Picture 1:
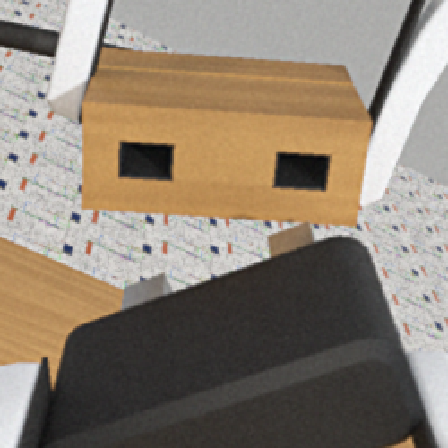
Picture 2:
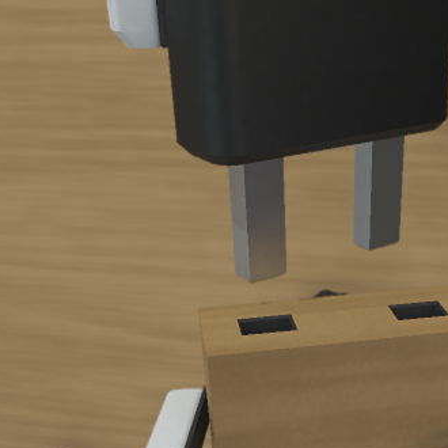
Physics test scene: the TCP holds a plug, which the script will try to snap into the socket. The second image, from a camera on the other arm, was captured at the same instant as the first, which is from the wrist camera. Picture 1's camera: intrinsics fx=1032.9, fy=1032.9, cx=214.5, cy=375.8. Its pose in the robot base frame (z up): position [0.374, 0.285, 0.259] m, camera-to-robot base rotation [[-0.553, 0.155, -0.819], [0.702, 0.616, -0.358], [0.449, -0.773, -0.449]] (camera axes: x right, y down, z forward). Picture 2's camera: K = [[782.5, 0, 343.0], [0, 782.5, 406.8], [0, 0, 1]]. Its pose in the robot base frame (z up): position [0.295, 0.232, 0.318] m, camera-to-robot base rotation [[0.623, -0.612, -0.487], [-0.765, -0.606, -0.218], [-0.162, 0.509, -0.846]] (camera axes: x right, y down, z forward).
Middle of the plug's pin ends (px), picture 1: (220, 264)
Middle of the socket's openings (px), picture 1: (224, 166)
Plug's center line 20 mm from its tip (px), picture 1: (222, 328)
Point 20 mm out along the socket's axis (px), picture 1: (227, 219)
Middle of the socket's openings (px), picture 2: (344, 317)
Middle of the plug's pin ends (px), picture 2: (321, 259)
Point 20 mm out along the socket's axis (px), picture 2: (344, 174)
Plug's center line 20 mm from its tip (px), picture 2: (320, 124)
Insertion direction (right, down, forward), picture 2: [0.00, 0.86, 0.52]
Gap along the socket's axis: 3.6 mm
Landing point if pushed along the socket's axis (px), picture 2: (321, 282)
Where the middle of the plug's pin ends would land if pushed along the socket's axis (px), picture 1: (219, 254)

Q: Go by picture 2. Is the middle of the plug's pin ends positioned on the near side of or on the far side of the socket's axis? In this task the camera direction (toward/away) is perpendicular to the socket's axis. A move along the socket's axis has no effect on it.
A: Far side

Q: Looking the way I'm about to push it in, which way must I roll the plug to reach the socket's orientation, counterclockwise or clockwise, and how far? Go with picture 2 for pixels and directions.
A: Clockwise, 25.1°.

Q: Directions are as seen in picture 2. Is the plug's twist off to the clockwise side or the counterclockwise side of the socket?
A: counterclockwise

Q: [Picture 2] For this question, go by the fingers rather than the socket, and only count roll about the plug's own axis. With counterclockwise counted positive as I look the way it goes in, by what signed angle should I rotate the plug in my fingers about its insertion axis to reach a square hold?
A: -19.2°
